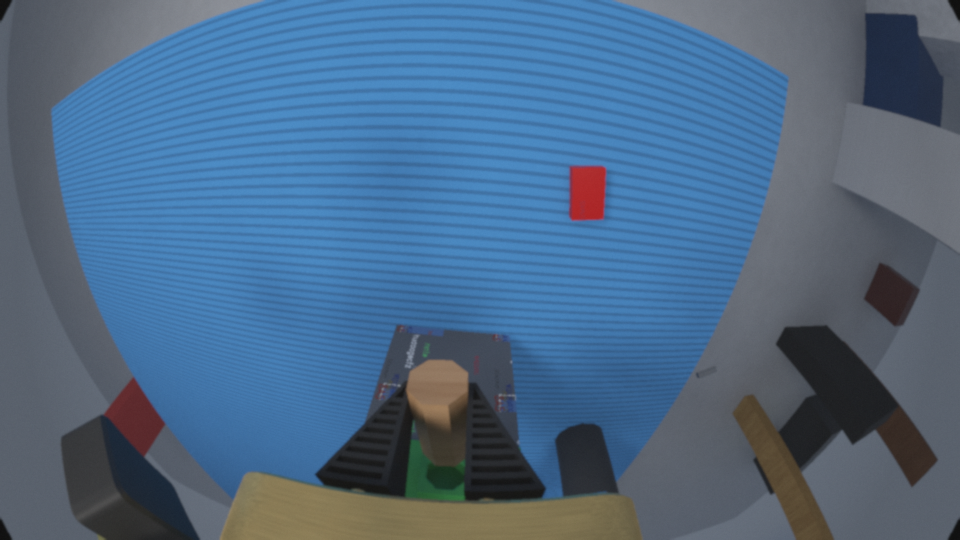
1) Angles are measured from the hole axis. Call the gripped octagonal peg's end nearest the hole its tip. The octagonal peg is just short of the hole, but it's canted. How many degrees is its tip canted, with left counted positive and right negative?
-6°

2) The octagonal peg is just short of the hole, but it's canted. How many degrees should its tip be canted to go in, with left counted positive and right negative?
+6°

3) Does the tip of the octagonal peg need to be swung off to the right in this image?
No.

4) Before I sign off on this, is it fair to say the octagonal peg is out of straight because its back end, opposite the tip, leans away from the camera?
No

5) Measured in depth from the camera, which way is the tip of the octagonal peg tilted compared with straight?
Away from the camera

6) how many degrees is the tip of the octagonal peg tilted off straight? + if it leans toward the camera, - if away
-2°

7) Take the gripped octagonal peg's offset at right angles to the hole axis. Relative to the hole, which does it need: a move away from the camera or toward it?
away

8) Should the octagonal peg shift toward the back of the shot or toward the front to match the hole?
Toward the back

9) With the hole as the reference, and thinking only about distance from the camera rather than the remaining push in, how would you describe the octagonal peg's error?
Closer to the camera than the target
